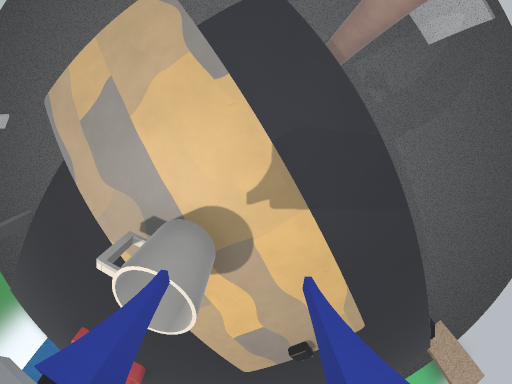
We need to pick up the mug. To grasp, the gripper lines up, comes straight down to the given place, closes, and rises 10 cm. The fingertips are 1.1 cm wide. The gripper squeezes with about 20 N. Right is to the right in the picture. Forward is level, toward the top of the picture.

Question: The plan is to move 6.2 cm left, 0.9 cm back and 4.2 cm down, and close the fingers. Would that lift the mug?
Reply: No

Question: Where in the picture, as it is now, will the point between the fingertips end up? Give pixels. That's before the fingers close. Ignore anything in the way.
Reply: [167, 254]

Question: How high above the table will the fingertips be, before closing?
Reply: 7.1 cm

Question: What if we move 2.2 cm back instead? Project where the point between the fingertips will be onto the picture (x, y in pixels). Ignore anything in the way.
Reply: [236, 306]

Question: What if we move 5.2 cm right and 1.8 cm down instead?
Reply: [311, 264]
